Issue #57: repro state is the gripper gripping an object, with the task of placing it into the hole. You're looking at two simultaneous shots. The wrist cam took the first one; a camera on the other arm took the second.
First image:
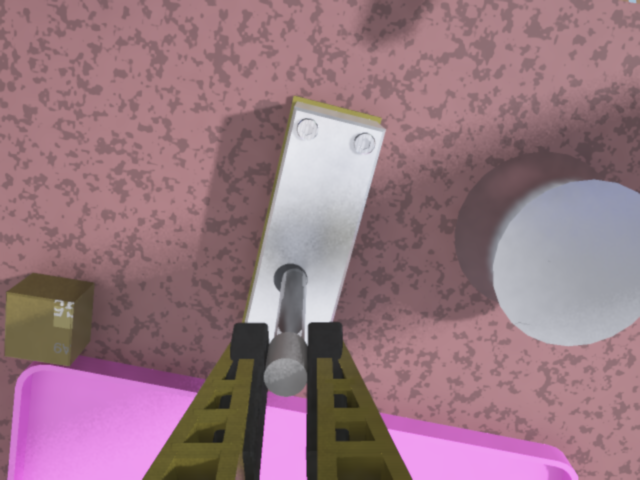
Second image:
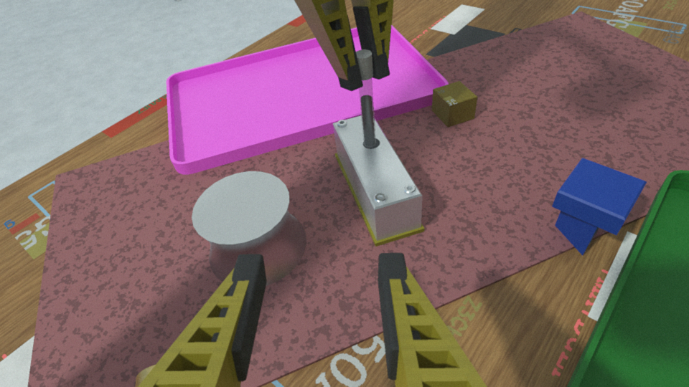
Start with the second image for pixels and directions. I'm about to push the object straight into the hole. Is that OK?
Yes. It's lined up and straight, so slide it straight in.
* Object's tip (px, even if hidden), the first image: (294, 279)
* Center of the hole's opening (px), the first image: (290, 279)
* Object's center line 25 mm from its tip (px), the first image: (291, 309)
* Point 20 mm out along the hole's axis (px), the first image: (287, 303)
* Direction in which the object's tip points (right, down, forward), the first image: [-0.01, -0.28, 0.96]
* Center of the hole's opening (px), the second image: (371, 143)
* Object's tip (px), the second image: (369, 144)
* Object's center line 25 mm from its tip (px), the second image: (367, 112)
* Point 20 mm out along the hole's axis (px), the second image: (369, 118)
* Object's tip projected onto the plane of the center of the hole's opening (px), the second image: (369, 144)
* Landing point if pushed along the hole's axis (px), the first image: (294, 278)
